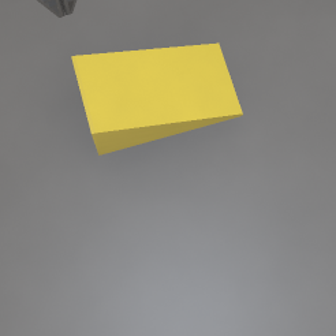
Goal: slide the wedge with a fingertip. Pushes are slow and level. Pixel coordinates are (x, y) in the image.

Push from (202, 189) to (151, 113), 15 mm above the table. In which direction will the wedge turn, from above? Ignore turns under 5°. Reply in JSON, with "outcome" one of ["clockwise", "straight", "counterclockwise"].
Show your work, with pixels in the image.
In the image, it goes mostly up.
The center of mass is at (139, 96).
The push's line passes through the center of mass.
Pushing up, through the center of mass, slides it with almost no turn.
Answer: {"outcome": "straight"}
